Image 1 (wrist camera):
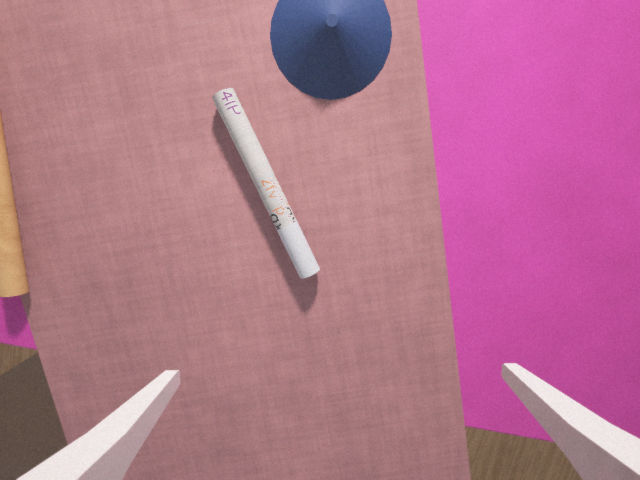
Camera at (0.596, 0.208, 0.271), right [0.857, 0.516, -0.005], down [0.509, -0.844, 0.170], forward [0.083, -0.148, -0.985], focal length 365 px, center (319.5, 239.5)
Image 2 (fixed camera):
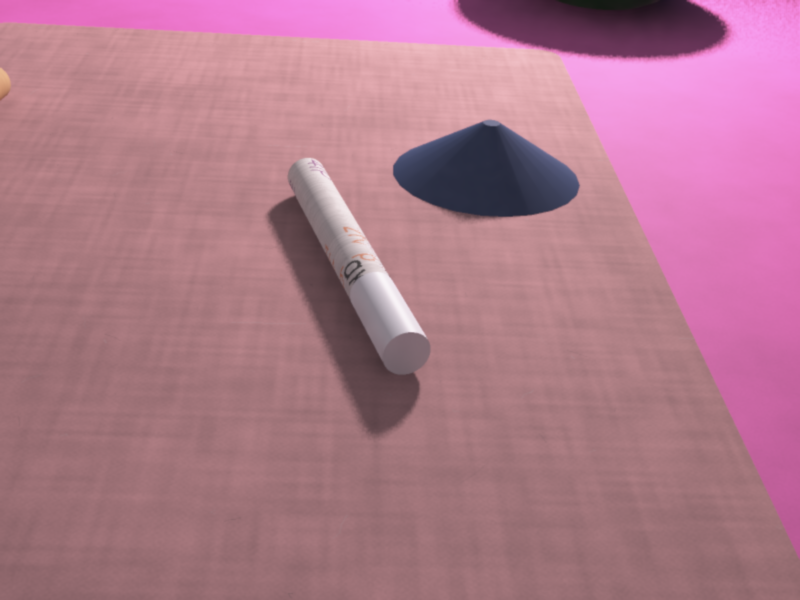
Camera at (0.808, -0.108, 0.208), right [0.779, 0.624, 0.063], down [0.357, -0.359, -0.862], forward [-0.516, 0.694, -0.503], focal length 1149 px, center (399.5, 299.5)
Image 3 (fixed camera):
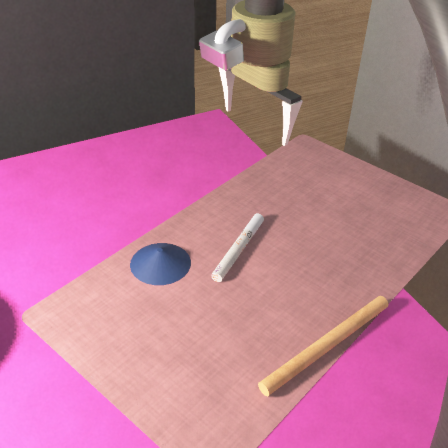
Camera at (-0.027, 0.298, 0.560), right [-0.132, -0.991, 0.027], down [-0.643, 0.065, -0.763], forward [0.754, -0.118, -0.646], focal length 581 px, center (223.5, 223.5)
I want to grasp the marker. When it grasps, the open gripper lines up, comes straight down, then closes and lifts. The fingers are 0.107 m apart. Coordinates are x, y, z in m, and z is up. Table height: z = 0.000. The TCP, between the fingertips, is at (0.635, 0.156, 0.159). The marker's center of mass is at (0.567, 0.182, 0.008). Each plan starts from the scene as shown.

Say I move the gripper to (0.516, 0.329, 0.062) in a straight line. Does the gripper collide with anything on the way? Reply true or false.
false

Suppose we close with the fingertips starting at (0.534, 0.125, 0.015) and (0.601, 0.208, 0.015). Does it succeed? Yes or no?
No

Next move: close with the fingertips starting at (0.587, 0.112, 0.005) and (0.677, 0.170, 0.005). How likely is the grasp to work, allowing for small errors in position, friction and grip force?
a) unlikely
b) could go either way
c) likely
a

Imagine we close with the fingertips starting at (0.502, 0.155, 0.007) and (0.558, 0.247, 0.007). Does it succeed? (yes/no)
yes

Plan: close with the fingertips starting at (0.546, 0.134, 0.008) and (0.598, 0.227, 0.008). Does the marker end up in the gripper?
Yes

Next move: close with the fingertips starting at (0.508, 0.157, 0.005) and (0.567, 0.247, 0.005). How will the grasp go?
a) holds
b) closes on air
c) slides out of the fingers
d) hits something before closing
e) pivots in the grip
a

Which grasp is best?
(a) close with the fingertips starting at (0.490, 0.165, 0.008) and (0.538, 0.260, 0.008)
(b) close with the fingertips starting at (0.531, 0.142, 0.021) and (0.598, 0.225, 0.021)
(a)

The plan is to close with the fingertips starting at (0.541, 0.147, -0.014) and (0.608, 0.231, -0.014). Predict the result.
A finger hits the table on the way in.

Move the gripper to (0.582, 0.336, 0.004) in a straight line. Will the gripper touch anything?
Yes.

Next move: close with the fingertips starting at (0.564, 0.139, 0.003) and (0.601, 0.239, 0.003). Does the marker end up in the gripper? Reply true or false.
true
